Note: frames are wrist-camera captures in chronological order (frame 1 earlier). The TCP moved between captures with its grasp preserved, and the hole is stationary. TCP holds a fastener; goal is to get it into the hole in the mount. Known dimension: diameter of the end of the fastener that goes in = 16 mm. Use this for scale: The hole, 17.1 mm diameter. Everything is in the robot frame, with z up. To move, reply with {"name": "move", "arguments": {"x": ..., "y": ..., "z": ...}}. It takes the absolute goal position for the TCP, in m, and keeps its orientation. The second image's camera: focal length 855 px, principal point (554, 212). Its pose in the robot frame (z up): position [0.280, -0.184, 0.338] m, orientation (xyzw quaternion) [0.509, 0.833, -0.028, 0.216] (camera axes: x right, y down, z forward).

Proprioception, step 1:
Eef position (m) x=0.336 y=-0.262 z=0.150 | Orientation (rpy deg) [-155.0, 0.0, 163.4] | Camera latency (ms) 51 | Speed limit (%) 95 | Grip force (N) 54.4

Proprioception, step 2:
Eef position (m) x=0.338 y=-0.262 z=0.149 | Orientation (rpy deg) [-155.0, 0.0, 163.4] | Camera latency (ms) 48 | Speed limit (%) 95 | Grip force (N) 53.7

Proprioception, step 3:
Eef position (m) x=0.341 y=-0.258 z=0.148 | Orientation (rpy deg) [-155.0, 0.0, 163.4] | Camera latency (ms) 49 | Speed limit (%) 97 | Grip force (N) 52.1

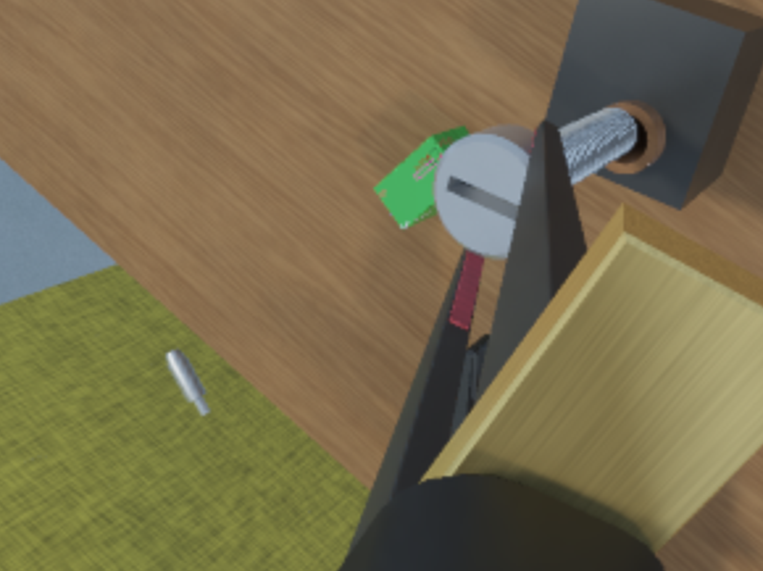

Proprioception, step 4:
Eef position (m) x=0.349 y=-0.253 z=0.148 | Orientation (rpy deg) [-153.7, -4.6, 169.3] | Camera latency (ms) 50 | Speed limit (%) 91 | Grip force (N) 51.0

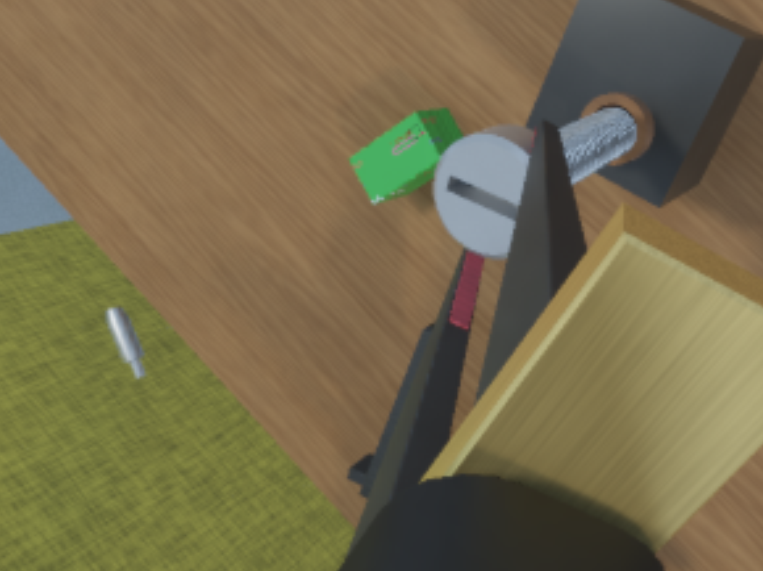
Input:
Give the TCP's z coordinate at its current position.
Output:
0.148
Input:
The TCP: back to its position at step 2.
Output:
{"name": "move", "arguments": {"x": 0.338, "y": -0.262, "z": 0.149}}
